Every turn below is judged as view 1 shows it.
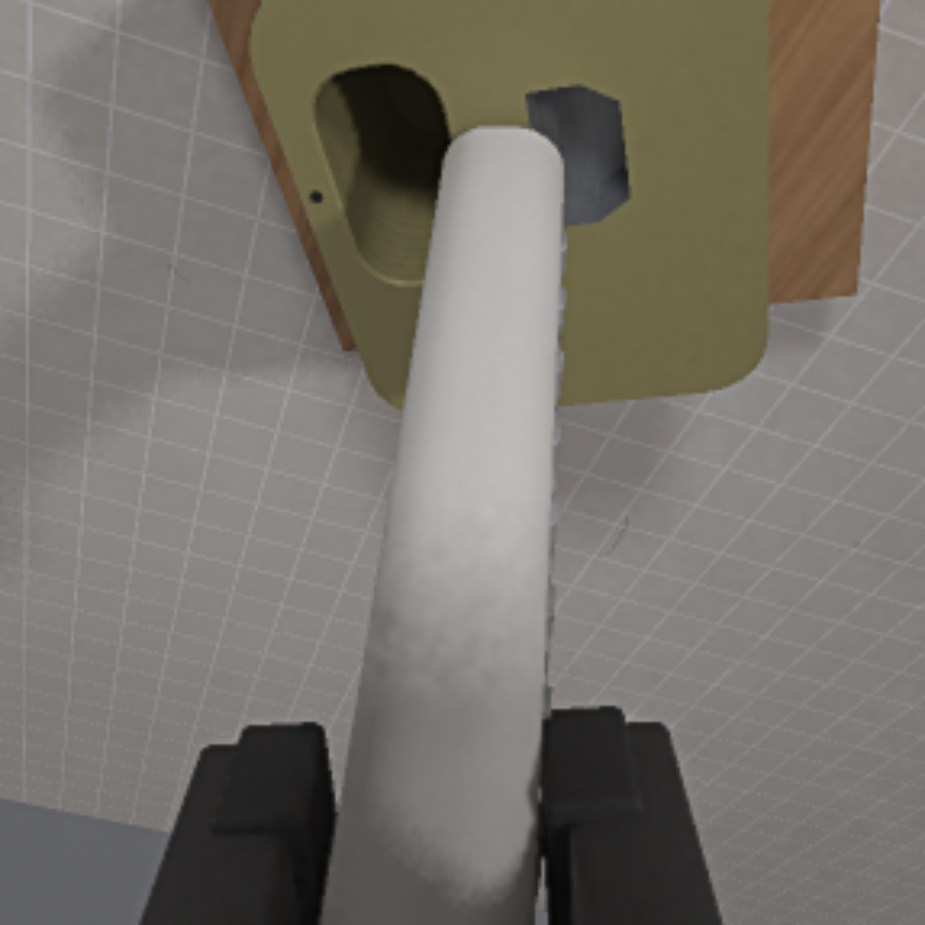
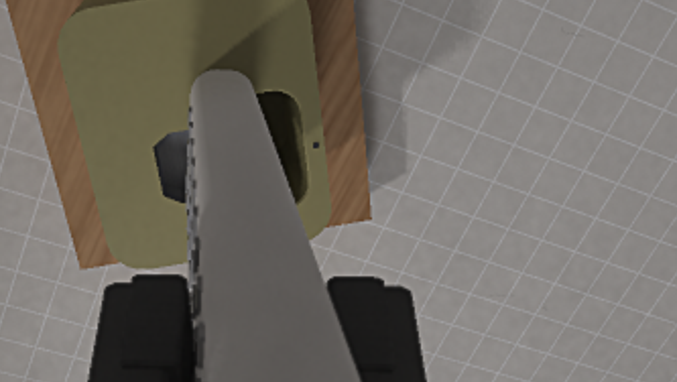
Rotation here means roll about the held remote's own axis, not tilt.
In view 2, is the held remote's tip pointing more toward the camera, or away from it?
Away
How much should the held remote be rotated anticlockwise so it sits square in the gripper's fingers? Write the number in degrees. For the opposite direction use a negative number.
4
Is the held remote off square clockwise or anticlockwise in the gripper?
Clockwise
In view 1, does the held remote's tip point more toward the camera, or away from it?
Away
